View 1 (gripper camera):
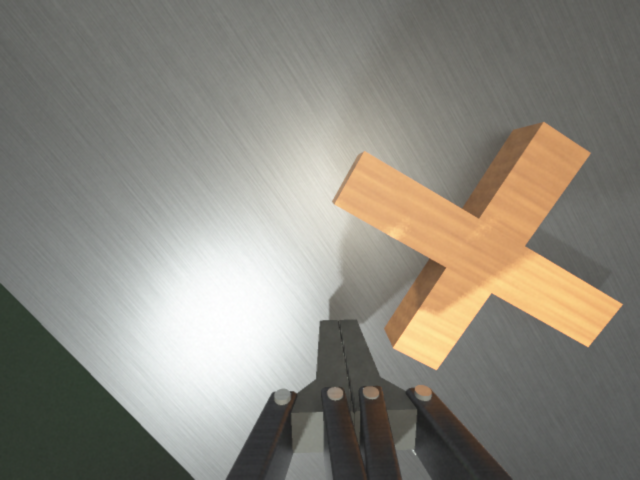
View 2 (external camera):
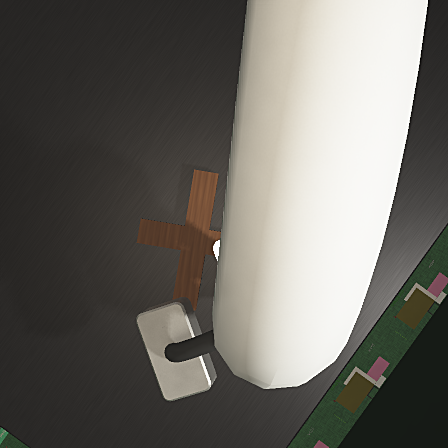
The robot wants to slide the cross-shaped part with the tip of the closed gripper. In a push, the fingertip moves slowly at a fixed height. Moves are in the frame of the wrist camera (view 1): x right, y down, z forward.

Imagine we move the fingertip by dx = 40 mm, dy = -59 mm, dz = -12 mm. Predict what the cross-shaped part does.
It slides, and turns clockwise by about 25° (seen from above).

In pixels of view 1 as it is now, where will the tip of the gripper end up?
(435, 201)

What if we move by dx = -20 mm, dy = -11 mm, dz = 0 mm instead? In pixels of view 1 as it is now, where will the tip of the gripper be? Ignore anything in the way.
(296, 309)
